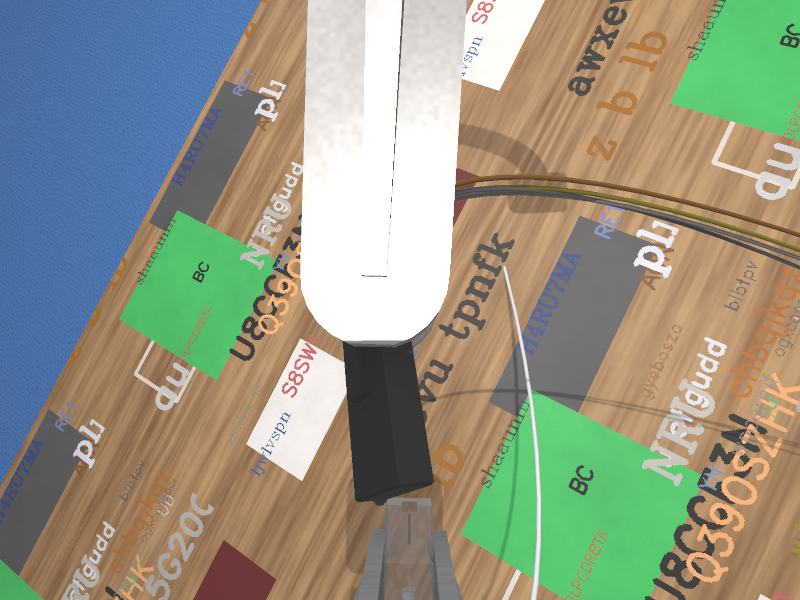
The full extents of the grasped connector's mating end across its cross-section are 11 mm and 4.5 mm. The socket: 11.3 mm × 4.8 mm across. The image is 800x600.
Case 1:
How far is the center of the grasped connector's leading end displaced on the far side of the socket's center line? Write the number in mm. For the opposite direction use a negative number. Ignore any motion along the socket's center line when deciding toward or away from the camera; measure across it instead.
-94.9

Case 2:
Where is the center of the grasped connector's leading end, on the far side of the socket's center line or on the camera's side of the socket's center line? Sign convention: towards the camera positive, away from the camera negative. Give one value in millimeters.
94.9

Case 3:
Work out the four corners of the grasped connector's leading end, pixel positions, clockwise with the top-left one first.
[355, 502], [399, 487], [434, 484], [387, 499]

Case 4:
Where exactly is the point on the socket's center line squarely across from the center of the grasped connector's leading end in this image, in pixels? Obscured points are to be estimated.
[410, 421]

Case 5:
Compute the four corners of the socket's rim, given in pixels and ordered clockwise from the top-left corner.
[402, 501], [416, 501], [417, 511], [401, 511]

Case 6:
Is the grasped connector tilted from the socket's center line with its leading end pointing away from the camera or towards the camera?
towards

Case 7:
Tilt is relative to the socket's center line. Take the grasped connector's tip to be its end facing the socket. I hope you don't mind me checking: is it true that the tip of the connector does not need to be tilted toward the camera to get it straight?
Yes

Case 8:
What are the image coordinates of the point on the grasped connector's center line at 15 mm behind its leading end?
[378, 372]

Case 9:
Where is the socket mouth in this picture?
[409, 506]

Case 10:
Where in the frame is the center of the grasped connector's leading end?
[392, 494]

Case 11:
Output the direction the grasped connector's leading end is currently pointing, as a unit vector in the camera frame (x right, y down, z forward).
[0.13, 0.87, -0.48]

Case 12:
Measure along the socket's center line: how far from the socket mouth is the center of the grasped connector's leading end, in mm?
26.0 mm

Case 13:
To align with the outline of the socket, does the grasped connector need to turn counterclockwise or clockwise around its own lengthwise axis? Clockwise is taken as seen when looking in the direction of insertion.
clockwise

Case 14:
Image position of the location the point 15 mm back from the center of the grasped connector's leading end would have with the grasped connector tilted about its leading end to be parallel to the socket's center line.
[394, 363]

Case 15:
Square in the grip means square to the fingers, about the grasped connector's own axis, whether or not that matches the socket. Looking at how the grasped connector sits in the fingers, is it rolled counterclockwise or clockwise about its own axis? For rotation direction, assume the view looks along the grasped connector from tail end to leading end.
counterclockwise

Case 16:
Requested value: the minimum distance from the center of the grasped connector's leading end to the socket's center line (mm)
95.0 mm
